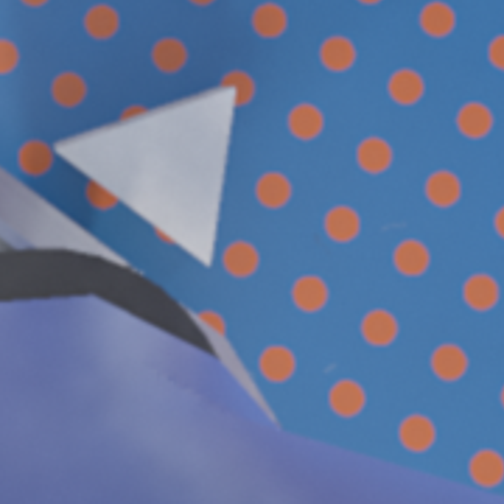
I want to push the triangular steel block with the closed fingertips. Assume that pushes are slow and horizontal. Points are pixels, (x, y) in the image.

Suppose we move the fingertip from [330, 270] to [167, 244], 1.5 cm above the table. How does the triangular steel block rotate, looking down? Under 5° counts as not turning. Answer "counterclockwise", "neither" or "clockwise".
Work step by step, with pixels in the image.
In the image, it goes mostly left.
The center of mass is at [162, 163].
The push's line passes below the center of mass.
Pushing left, below the center of mass, turns it clockwise.
Answer: clockwise
